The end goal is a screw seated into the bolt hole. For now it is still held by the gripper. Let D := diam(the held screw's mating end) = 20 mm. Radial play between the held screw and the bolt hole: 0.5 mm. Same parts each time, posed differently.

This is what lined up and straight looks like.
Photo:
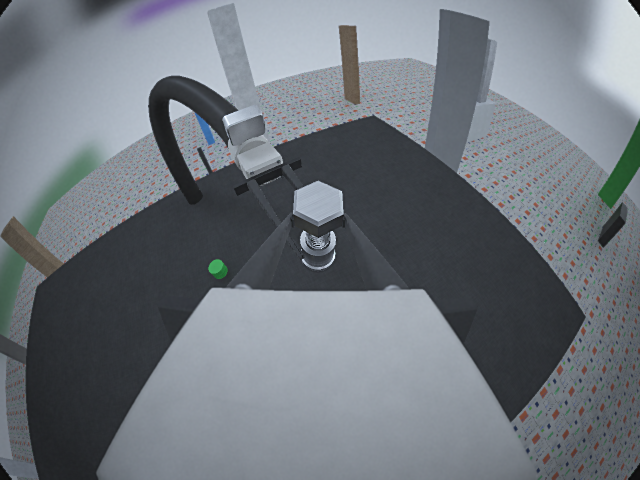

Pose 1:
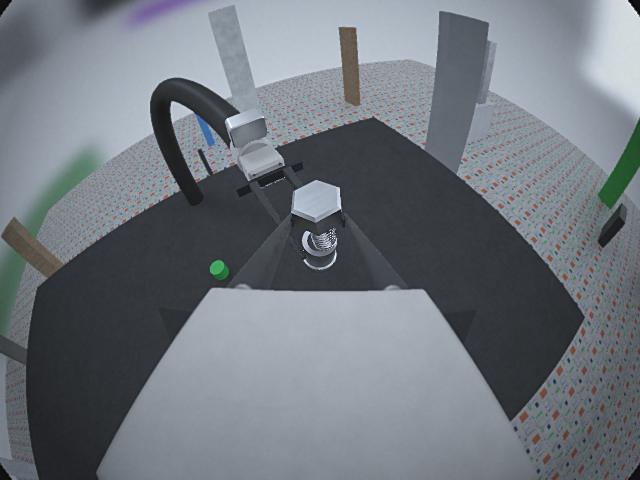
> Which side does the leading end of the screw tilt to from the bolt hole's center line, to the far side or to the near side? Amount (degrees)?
4 degrees to the near side
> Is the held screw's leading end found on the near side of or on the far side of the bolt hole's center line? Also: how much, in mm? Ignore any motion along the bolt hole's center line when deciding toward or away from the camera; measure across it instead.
3.4 mm to the near side
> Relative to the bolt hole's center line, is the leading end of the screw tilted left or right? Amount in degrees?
8 degrees right
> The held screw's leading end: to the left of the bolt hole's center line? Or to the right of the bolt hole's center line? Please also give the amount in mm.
4.3 mm right
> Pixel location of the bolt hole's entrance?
[319, 240]

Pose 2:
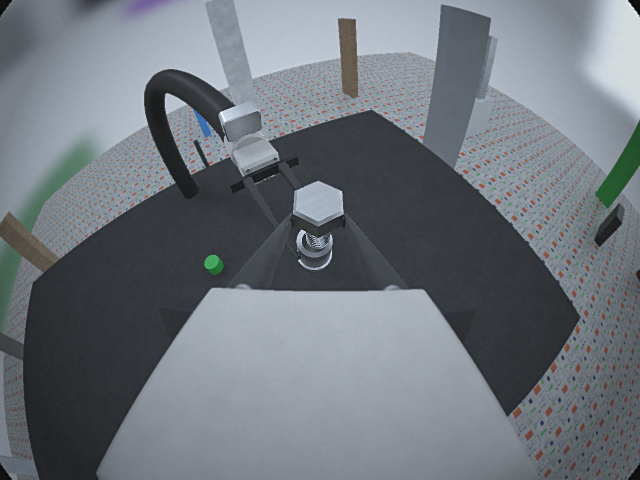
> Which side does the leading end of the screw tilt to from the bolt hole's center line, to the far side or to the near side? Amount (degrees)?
2 degrees to the near side
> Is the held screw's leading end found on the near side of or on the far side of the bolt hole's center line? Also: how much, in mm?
1.8 mm to the far side
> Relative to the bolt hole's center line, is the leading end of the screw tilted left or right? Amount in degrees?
1 degree right
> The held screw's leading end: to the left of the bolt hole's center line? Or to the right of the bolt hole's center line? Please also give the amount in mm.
2.7 mm right
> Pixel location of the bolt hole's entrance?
[314, 240]

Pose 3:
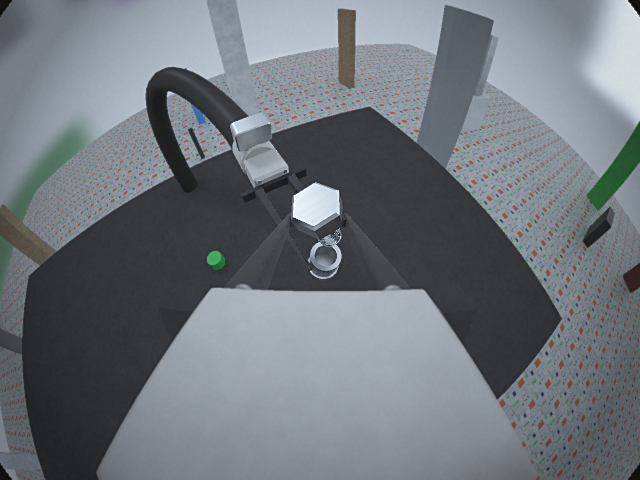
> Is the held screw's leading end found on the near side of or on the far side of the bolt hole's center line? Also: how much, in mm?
6.3 mm to the far side
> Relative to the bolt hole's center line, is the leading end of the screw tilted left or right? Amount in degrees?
16 degrees right
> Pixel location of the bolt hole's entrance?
[325, 255]

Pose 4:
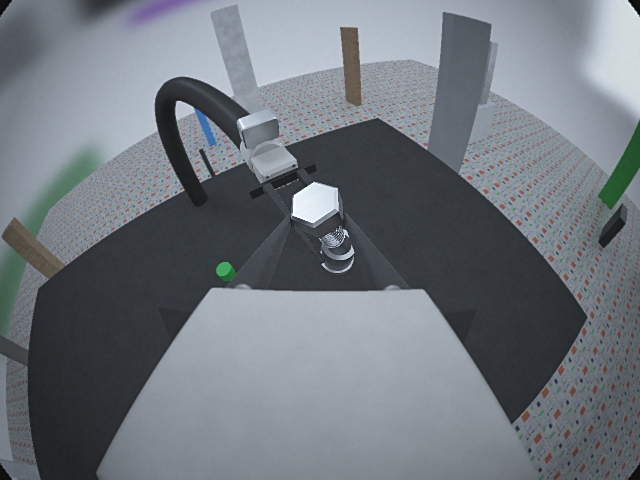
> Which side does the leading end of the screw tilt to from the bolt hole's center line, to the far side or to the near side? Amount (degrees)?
4 degrees to the far side
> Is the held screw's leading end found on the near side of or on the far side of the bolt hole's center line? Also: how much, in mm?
0.9 mm to the far side
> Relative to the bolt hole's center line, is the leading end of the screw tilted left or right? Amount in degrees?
17 degrees right
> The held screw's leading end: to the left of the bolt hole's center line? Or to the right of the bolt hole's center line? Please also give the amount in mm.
5.7 mm left
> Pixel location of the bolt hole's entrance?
[339, 244]

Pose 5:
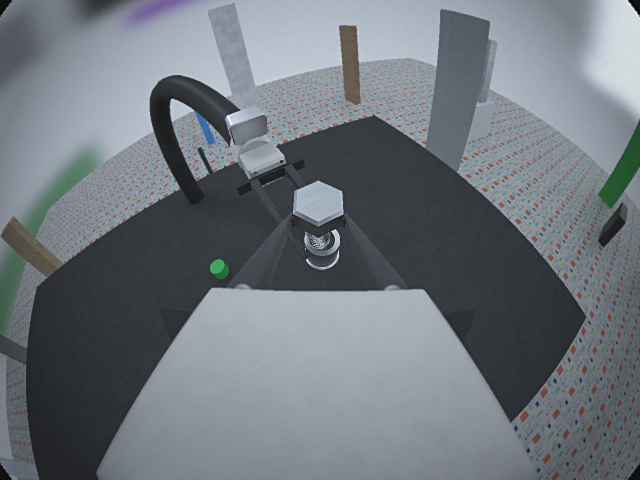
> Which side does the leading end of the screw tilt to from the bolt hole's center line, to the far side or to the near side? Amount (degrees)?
0 degrees
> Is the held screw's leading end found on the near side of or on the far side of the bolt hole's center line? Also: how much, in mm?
0.2 mm to the near side
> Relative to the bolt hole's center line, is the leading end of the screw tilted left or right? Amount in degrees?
0 degrees
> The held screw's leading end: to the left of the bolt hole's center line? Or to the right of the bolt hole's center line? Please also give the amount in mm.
3.5 mm left
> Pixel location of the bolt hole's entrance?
[322, 239]

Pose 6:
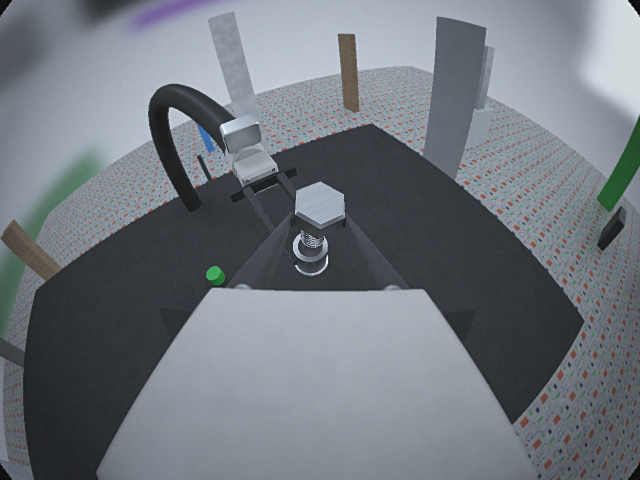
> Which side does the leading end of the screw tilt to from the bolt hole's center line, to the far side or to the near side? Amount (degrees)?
5 degrees to the far side
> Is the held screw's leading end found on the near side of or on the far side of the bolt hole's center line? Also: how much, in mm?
4.1 mm to the far side
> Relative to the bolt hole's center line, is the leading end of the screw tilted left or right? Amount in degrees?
6 degrees left
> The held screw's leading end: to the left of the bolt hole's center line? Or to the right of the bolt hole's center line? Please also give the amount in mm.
2.0 mm right
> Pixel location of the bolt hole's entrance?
[310, 245]

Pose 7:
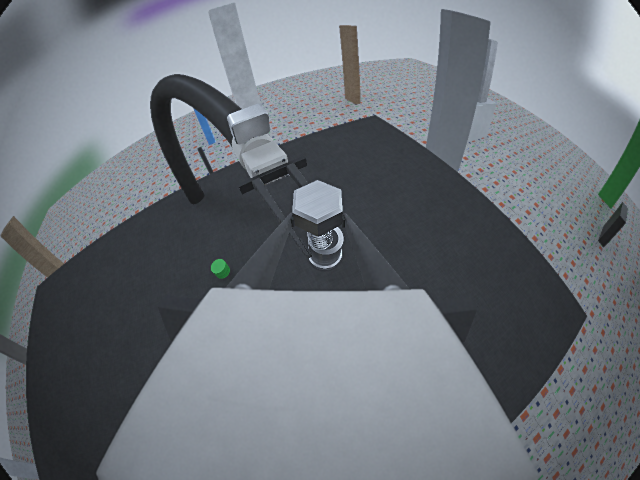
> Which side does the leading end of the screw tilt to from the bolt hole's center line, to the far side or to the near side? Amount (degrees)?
2 degrees to the near side
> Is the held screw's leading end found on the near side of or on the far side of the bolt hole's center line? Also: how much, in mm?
2.1 mm to the near side
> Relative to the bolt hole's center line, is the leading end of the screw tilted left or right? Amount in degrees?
3 degrees right
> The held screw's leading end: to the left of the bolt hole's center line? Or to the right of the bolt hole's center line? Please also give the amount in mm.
4.3 mm left
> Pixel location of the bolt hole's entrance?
[325, 238]
